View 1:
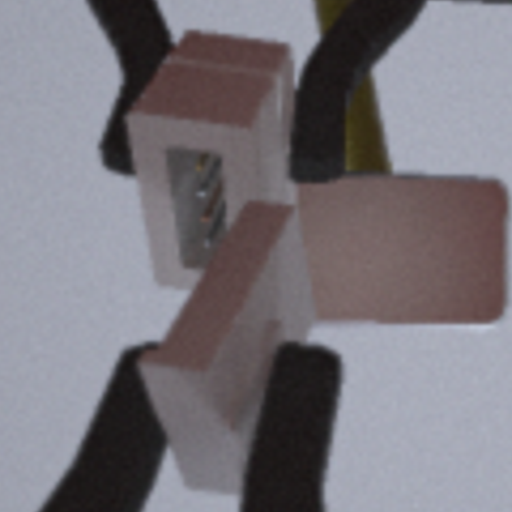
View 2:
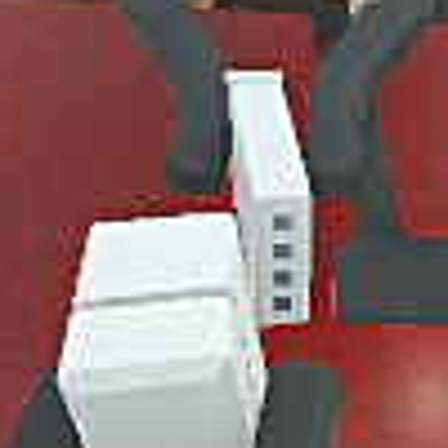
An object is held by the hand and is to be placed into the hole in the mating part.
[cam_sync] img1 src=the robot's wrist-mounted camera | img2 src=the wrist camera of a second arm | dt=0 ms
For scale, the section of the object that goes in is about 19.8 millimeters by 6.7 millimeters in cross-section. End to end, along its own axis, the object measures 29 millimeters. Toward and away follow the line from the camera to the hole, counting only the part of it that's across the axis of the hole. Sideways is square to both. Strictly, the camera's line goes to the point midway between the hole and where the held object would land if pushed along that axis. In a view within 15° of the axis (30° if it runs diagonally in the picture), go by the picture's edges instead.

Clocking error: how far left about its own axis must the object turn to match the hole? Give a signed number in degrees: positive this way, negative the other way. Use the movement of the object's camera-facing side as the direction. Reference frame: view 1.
-7

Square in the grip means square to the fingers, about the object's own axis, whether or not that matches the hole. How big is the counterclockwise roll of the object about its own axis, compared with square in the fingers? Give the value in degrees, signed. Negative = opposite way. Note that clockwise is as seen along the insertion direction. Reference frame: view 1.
0

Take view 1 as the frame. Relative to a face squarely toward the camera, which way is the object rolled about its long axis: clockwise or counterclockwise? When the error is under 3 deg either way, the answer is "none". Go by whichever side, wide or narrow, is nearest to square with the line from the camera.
counterclockwise

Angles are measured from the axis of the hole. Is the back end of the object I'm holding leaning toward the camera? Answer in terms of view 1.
No.

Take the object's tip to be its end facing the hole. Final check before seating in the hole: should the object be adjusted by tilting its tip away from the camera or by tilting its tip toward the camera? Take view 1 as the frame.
It should be adjusted by tilting its tip 3° away from the camera.

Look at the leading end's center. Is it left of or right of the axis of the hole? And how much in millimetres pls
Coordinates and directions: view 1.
12 mm right

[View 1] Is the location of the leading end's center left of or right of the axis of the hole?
right

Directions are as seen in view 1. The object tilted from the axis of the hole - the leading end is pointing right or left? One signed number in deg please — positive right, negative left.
5
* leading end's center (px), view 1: (283, 262)
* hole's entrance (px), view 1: (200, 213)
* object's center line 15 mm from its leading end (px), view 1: (242, 342)
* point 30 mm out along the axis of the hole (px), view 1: (116, 383)
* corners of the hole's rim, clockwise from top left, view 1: (164, 145), (220, 153), (231, 274), (181, 268)
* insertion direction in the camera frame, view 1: [0.06, -0.67, 0.74]
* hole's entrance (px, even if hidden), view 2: (186, 315)
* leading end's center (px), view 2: (282, 264)
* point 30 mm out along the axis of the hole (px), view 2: (198, 176)
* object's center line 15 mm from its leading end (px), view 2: (267, 194)
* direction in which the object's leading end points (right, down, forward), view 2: [0.27, 0.65, -0.71]
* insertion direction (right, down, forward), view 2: [0.17, 0.65, -0.74]
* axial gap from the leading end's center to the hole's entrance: 3 mm
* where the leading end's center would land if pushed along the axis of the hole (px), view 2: (283, 283)
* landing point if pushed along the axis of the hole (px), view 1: (289, 245)
